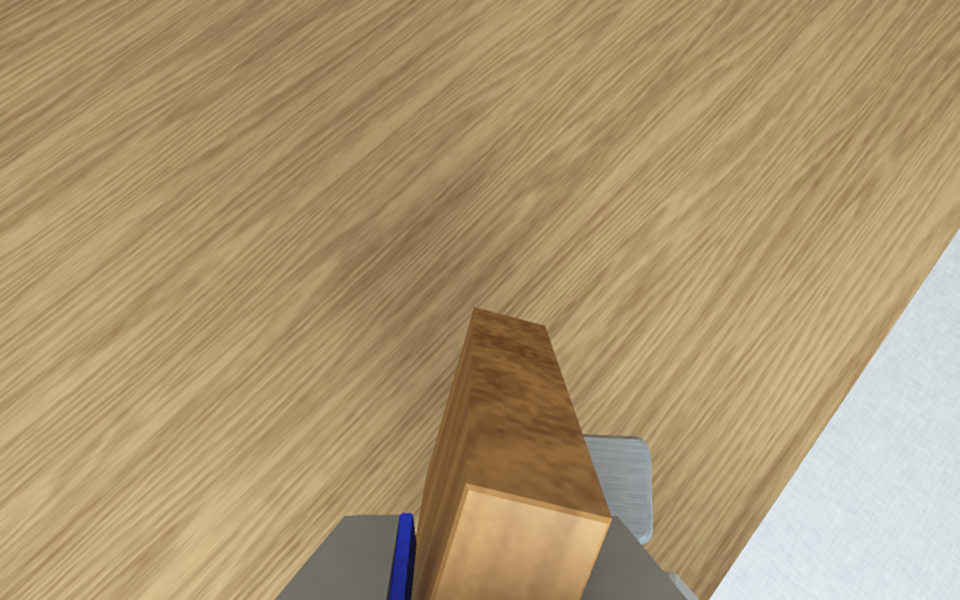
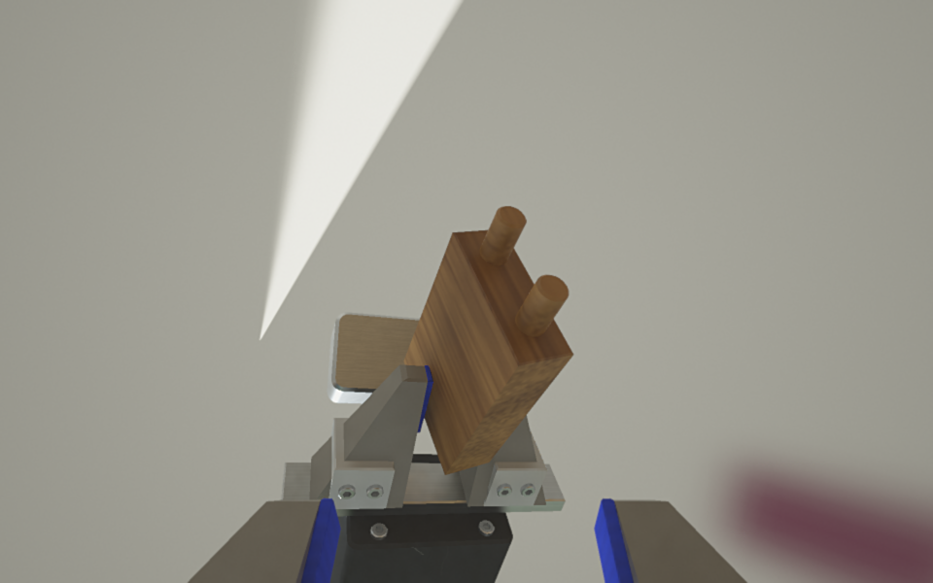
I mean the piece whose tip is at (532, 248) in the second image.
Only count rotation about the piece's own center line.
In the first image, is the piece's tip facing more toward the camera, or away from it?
Away
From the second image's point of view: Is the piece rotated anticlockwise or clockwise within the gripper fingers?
Anticlockwise
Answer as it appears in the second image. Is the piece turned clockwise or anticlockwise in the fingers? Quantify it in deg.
15° anticlockwise
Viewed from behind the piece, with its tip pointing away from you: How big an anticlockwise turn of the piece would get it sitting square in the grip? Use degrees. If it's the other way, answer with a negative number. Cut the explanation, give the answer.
15
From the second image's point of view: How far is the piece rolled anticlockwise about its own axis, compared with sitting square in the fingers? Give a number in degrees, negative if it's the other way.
15
